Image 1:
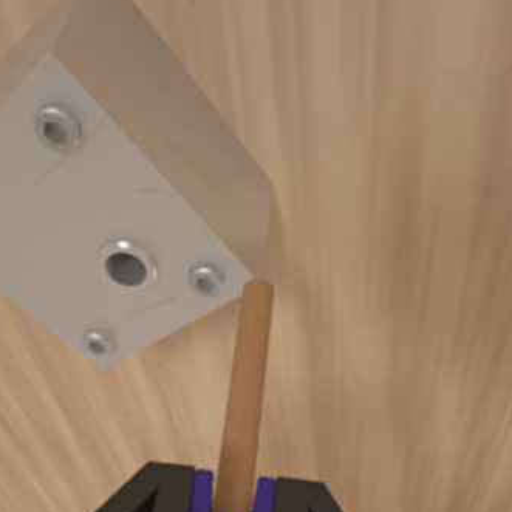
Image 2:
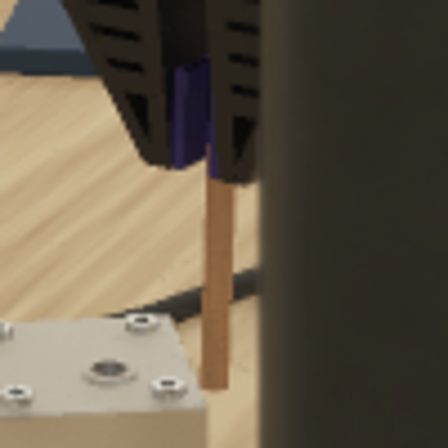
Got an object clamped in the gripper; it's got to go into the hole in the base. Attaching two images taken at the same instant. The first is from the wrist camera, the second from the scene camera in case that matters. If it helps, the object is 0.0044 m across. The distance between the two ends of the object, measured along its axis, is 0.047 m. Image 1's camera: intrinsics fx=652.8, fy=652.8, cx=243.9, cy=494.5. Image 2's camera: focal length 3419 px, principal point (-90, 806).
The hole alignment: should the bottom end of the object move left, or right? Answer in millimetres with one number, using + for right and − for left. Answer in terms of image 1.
-18
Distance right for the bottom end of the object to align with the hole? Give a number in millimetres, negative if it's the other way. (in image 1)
-18
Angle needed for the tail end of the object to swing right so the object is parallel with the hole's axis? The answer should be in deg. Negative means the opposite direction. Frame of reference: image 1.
0.0
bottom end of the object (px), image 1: (258, 290)
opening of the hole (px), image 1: (126, 269)
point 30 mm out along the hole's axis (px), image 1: (77, 444)
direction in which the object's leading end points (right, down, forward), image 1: [0.10, -0.86, 0.51]
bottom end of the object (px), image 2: (214, 385)
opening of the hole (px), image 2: (109, 368)
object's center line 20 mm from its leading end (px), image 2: (218, 261)
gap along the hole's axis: 2 mm
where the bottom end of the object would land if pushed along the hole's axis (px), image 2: (214, 395)
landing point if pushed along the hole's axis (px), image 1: (259, 283)
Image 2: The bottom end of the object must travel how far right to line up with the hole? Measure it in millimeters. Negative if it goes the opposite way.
-16
